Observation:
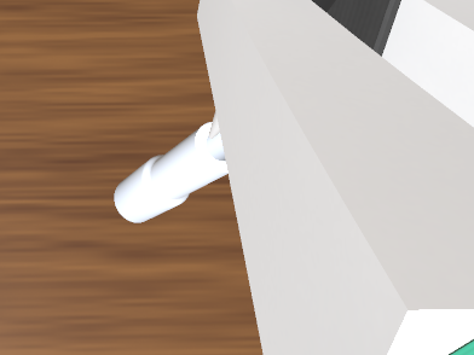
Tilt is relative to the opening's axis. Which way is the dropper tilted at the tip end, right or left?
Right

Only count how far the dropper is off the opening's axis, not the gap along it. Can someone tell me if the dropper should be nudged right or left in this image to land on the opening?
It should be nudged right.
